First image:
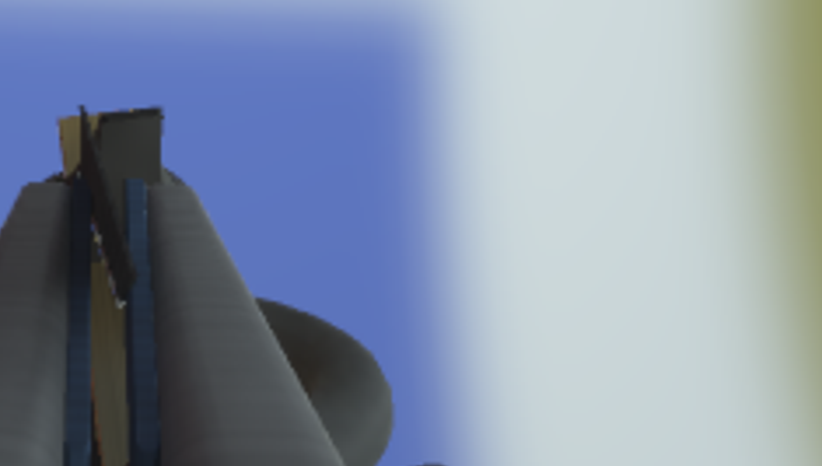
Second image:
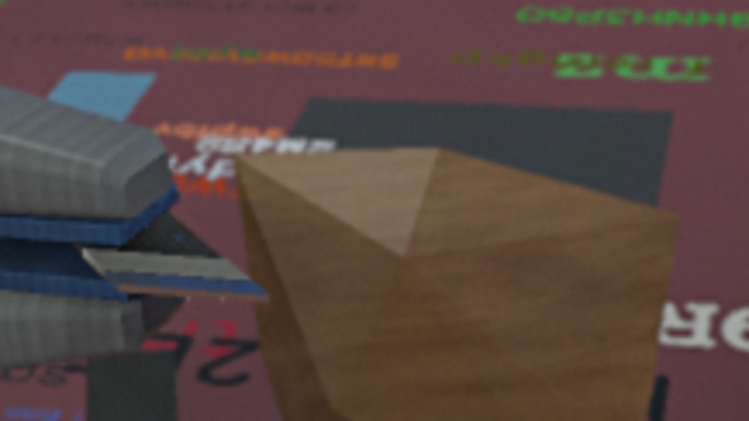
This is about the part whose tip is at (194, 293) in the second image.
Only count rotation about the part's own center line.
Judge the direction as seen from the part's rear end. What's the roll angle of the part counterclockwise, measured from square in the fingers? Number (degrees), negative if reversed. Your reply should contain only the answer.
+18.6
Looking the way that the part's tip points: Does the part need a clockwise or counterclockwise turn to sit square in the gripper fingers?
Clockwise
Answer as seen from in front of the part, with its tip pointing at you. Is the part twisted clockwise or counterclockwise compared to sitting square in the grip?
Clockwise
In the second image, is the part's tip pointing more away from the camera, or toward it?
Toward
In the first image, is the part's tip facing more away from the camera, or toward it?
Away
